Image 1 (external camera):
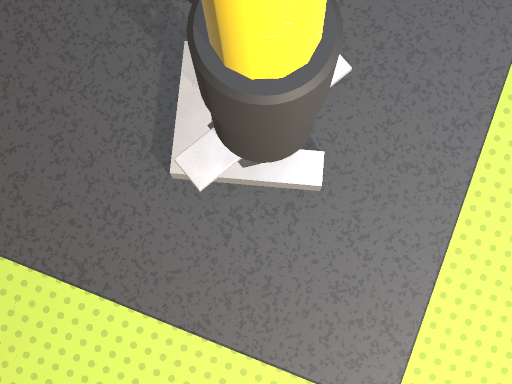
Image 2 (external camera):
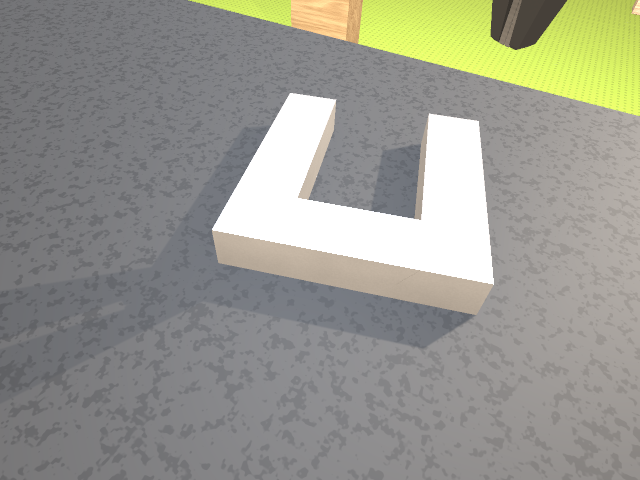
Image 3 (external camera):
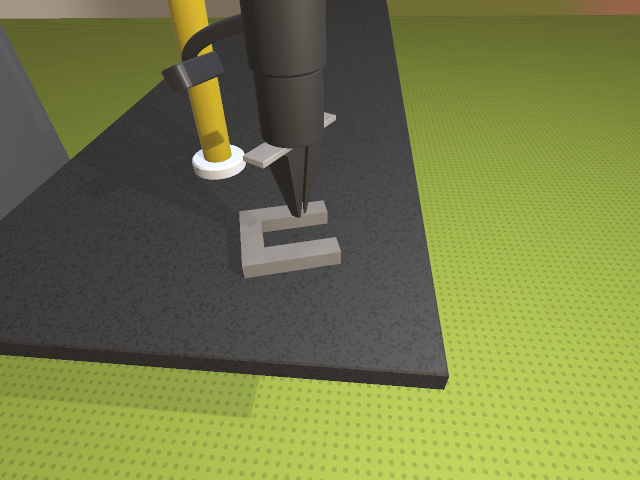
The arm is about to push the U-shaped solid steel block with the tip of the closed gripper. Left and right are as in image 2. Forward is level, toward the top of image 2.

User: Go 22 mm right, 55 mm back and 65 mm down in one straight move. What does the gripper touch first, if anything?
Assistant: Nothing
